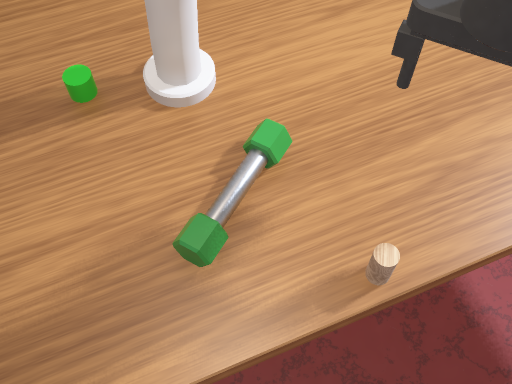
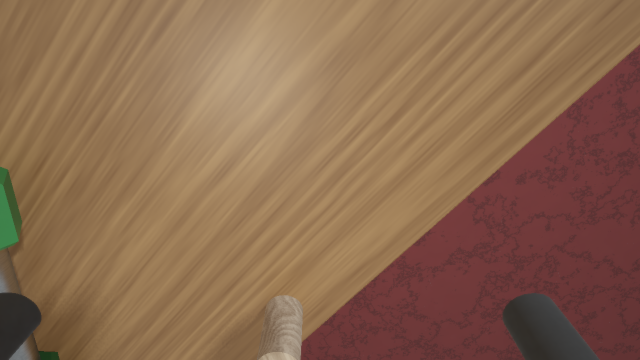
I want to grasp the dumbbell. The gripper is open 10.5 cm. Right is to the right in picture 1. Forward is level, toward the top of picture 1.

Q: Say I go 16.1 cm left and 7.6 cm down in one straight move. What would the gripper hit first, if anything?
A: Nothing
